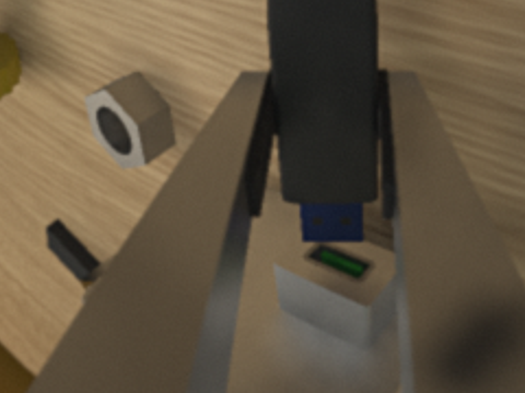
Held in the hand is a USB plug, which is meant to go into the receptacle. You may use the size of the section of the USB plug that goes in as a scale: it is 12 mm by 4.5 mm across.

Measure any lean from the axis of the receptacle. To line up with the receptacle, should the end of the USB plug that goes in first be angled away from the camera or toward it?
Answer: away

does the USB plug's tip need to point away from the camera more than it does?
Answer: yes

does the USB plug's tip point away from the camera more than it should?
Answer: no

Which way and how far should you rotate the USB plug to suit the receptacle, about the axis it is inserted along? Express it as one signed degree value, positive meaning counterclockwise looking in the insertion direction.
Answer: -31°

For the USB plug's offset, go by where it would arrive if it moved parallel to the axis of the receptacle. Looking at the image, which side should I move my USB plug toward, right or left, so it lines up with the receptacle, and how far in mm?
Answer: Right, 1.0 mm

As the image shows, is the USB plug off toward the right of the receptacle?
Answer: No

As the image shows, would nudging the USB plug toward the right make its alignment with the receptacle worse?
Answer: No

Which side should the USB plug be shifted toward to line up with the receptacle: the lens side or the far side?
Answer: the far side

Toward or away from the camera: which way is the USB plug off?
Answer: Toward the camera

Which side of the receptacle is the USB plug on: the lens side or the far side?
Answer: the lens side
